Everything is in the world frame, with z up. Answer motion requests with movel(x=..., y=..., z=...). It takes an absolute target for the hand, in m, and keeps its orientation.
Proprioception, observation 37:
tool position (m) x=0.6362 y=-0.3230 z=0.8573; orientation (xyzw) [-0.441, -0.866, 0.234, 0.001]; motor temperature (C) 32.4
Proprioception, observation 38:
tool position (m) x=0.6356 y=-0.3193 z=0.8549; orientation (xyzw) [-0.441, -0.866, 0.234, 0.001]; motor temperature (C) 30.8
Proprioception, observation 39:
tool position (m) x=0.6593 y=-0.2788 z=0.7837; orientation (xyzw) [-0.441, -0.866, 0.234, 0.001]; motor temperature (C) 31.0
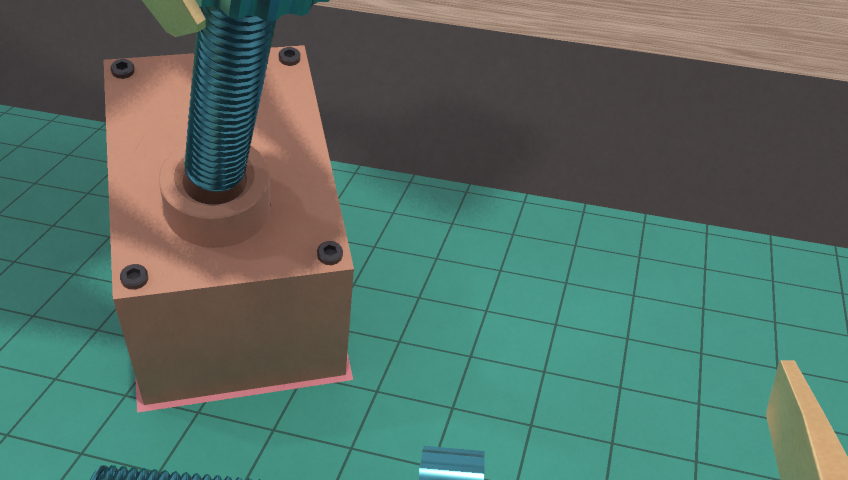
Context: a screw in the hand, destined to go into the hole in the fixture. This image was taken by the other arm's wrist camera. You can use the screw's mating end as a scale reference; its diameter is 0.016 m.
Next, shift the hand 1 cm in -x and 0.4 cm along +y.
movel(x=0.6493, y=-0.2748, z=0.7837)
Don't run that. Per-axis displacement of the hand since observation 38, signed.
x=0.0237 y=0.0405 z=-0.0712
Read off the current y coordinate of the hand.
-0.2788
